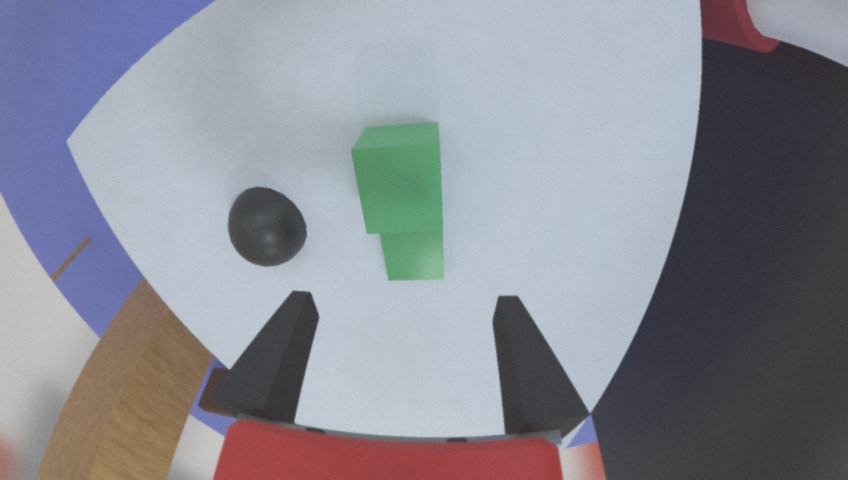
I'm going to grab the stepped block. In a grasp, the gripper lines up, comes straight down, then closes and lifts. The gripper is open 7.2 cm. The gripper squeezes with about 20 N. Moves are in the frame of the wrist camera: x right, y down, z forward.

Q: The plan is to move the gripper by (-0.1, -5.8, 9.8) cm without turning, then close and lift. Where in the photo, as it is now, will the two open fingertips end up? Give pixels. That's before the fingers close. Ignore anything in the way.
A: (361, 195) and (462, 195)

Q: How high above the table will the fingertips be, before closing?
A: 1.2 cm

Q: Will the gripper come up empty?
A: No.

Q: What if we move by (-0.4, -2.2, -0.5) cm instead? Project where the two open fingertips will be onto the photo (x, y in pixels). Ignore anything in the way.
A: (300, 249) and (488, 251)

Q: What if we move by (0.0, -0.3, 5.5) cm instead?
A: (347, 280) and (473, 282)

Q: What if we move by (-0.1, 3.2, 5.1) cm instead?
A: (346, 339) and (471, 343)

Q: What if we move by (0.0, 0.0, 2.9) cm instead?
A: (334, 292) and (481, 295)
